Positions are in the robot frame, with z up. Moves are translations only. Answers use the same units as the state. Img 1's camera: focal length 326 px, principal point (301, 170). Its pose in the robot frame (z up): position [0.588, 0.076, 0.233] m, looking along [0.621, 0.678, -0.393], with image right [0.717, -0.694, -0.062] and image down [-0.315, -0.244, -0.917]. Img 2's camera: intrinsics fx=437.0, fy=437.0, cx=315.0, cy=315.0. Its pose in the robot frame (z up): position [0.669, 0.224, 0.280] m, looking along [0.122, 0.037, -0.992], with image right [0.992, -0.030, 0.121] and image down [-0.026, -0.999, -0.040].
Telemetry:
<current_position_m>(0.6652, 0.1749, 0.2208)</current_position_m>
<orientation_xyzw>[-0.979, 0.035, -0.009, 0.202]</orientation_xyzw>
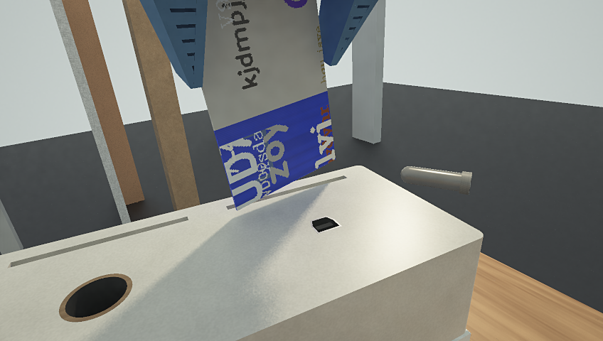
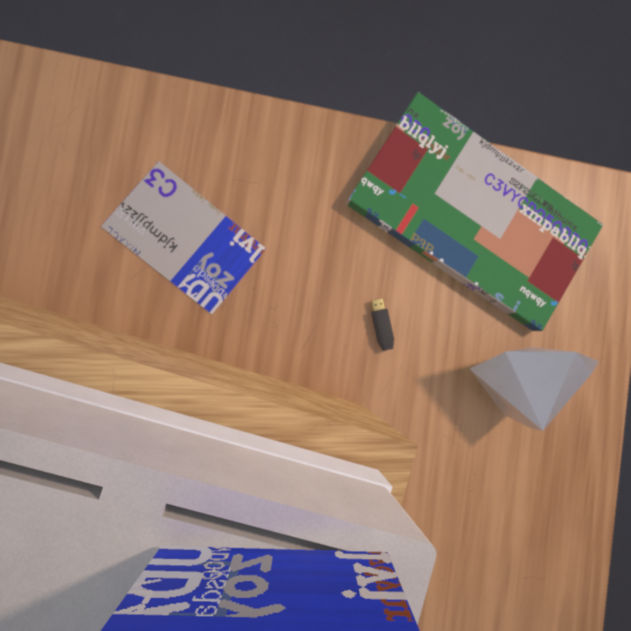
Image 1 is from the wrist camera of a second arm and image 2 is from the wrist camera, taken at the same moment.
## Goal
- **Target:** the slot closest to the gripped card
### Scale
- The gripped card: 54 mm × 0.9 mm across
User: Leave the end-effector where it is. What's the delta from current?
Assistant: (0.0000, 0.0000, 0.0000)
